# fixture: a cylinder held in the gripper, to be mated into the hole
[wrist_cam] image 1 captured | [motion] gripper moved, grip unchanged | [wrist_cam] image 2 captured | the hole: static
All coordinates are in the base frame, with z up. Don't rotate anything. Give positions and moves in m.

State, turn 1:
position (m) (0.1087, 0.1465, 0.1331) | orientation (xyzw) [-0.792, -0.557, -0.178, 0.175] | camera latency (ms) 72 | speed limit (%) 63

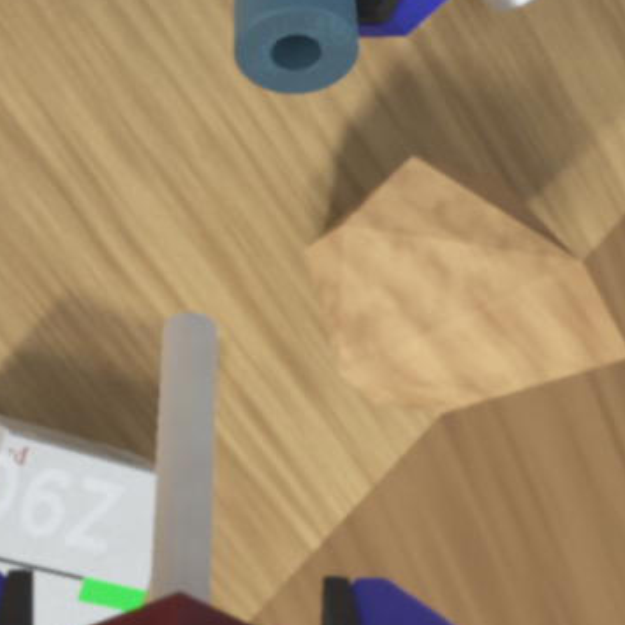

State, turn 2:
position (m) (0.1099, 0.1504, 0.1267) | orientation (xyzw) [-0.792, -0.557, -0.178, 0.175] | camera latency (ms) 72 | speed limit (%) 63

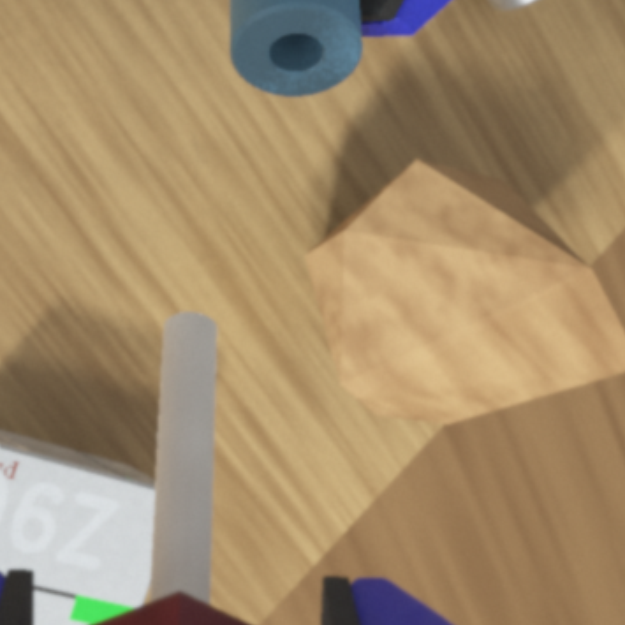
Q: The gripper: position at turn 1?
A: (0.1087, 0.1465, 0.1331)
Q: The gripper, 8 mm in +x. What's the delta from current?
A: (0.0080, 0.0000, 0.0000)
